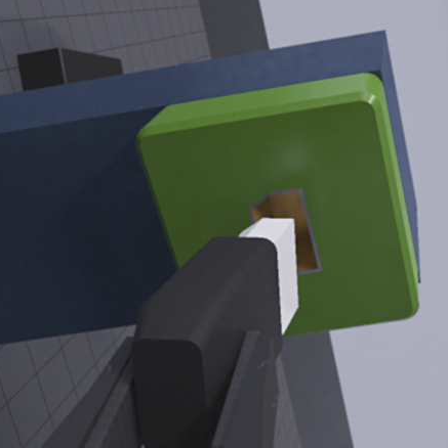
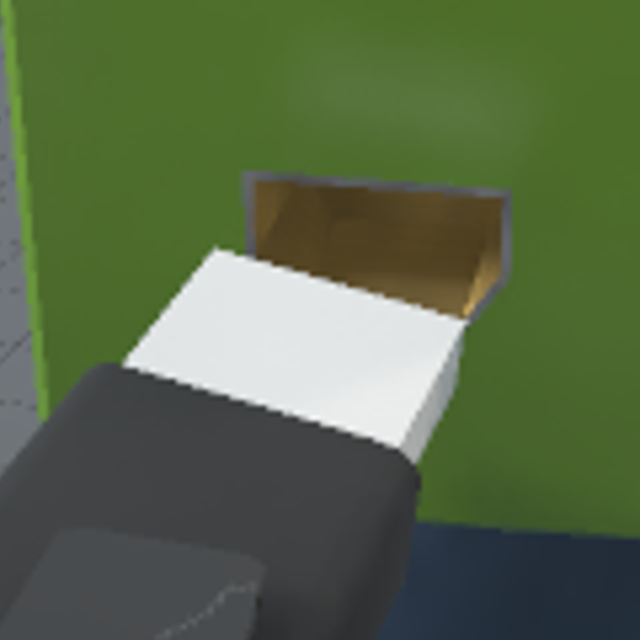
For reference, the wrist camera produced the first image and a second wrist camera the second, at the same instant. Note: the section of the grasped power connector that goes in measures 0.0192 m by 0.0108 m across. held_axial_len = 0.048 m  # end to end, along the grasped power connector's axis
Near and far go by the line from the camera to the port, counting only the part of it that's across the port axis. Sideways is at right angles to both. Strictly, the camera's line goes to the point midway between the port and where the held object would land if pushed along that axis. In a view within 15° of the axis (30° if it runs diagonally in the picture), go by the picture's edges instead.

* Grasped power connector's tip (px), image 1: [270, 262]
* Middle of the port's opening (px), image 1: [284, 234]
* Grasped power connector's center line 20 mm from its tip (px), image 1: [238, 306]
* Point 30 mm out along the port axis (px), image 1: [257, 312]
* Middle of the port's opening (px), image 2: [378, 252]
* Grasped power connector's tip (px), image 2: [333, 341]
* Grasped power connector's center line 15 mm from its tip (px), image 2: [252, 467]
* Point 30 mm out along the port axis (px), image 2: [289, 467]
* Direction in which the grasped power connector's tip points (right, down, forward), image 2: [0.20, -0.45, 0.87]
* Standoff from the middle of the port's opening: 13.3 mm
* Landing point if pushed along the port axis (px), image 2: [368, 256]
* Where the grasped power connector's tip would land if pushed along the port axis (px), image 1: [281, 231]

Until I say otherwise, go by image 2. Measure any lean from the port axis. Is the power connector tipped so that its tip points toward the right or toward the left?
Its tip points toward the right.

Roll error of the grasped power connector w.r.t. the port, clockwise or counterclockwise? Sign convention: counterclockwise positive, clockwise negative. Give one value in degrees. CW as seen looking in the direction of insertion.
-8.6

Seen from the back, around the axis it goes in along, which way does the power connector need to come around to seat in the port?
Counterclockwise

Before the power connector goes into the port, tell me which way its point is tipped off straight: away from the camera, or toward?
Toward

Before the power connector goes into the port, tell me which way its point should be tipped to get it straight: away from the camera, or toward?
Away

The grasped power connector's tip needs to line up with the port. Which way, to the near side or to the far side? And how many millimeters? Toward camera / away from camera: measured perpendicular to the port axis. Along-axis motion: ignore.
Near side, 0.7 mm
